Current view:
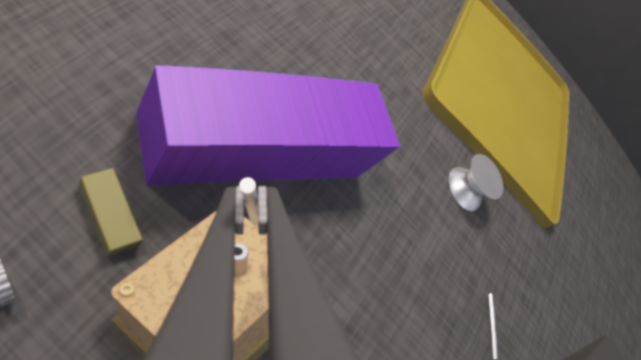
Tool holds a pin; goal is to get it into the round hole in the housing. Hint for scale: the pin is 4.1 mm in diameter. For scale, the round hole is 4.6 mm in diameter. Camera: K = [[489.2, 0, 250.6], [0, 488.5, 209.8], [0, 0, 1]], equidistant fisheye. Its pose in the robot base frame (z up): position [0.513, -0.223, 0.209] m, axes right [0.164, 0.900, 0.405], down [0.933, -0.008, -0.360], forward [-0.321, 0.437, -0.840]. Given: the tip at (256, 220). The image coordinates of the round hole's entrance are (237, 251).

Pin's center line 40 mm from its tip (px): (248, 189)
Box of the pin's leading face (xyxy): [250, 215, 261, 226]
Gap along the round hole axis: 17.0 mm
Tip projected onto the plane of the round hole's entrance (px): (254, 250)
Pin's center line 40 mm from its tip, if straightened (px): (262, 130)

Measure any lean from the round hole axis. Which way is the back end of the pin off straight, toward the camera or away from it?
Toward the camera, by 30.8°.

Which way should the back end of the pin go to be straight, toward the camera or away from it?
Away from the camera, by 30.8°.

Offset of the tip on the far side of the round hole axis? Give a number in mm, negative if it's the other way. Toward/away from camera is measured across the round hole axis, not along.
0.7

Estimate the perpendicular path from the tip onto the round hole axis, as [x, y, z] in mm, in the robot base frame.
[-0.7, -6.0, -2.2]

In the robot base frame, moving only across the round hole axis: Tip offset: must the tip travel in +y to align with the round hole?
No

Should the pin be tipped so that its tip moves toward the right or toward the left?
Its tip should move toward the left.

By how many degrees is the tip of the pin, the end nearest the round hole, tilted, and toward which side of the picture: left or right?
4.7° to the right

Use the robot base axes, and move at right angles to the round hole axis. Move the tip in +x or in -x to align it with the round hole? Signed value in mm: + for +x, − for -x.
-0.7

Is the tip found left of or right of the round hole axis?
Right

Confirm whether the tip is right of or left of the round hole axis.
Right

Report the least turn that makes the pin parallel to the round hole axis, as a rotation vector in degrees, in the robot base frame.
[-11, -26, -13]

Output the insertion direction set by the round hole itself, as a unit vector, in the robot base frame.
[0.42, 0.27, -0.87]
